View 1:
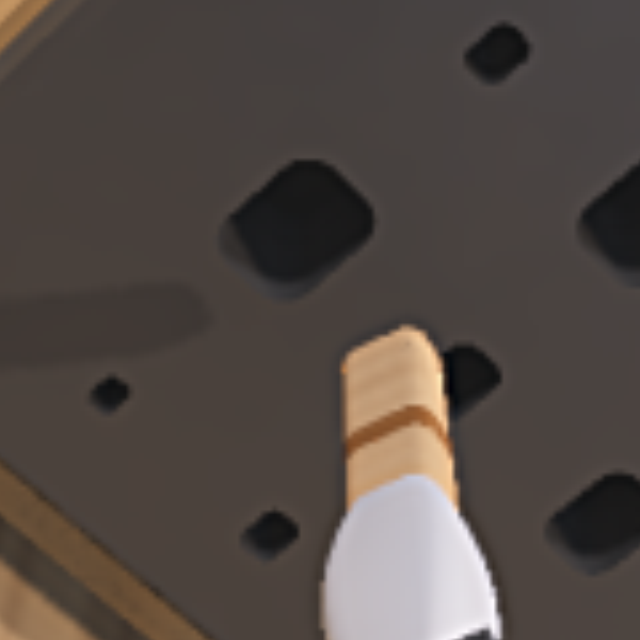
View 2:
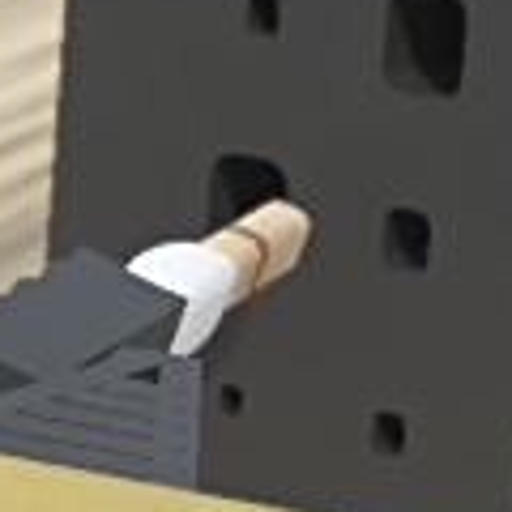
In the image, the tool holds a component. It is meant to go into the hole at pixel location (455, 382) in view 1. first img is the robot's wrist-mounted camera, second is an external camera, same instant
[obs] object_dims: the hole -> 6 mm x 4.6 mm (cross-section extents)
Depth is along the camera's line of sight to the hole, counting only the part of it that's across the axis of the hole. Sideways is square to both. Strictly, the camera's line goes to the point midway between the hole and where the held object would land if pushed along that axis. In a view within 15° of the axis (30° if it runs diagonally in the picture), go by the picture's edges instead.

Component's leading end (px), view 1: (391, 365)
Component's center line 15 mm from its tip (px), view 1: (401, 497)
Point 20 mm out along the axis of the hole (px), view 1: (460, 542)
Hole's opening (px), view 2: (406, 241)
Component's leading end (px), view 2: (281, 235)
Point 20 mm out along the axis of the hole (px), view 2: (313, 296)
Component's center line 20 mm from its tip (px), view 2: (191, 289)
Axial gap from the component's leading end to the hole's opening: 9.9 mm
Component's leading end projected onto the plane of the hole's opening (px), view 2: (328, 210)
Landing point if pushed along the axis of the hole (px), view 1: (393, 296)
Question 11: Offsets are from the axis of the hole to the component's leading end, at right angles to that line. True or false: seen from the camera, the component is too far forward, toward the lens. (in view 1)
True
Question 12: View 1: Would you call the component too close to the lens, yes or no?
Yes
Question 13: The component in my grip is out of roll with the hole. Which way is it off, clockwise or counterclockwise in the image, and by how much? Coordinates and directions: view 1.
Clockwise, by 16°.
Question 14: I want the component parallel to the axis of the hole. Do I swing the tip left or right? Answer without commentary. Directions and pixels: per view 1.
Right
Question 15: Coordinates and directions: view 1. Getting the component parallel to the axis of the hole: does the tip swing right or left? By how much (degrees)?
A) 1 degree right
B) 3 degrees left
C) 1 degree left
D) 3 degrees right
D
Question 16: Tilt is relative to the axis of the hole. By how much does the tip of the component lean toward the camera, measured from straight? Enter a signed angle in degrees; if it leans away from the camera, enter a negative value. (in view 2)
-3°
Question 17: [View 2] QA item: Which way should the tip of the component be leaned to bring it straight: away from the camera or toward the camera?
The tip should be leaned 3° toward the camera.
